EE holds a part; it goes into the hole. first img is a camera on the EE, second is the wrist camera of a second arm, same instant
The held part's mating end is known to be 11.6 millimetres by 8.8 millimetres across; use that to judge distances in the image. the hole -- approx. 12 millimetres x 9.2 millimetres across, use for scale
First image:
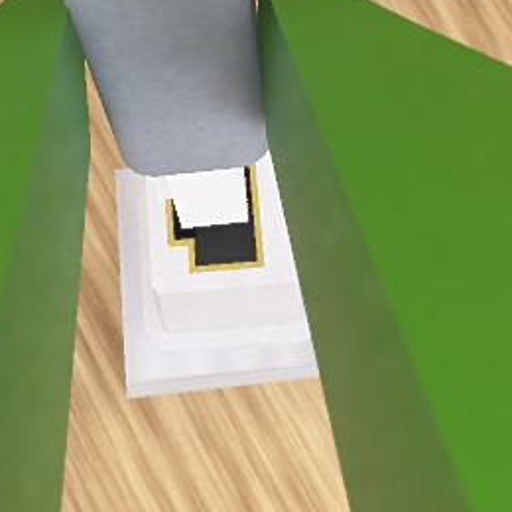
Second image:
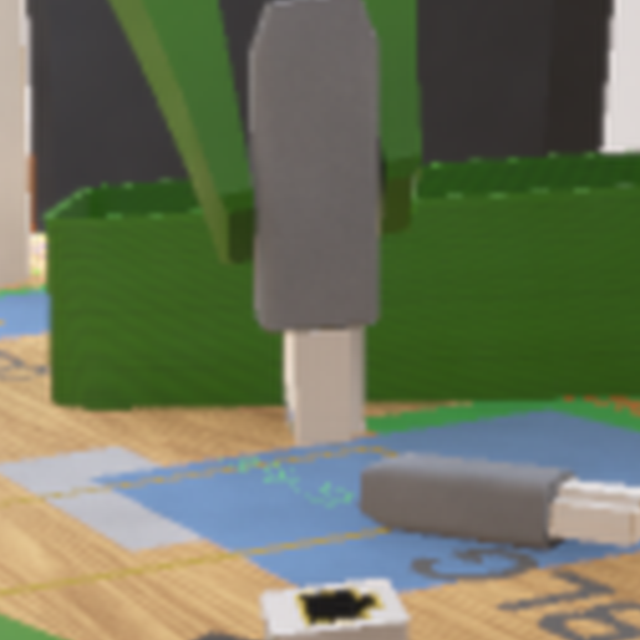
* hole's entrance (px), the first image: [222, 213]
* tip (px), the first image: [211, 172]
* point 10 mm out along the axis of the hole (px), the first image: [219, 182]
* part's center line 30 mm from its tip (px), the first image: [174, 33]
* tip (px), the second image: [317, 433]
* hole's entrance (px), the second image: [331, 606]
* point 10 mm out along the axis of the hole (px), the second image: [325, 535]
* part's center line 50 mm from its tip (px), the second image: [311, 29]
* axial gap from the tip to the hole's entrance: 22.9 mm
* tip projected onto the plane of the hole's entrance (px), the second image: [332, 596]
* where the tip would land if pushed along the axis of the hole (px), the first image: [219, 246]

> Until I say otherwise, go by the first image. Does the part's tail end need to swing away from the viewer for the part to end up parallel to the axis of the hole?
no

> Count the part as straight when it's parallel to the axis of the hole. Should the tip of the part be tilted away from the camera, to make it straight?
Yes

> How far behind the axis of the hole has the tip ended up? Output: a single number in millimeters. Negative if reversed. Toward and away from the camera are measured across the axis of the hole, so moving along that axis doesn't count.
-3.8

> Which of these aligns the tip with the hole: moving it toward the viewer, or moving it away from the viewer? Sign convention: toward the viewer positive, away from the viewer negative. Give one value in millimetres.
-3.8

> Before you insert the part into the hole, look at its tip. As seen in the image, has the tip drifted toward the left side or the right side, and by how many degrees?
The right side, 4 degrees

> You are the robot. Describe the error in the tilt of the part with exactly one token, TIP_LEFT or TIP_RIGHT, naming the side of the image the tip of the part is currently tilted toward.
TIP_RIGHT

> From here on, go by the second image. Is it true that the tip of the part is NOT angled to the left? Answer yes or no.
no

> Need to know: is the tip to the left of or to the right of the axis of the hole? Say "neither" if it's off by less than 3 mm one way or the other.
neither
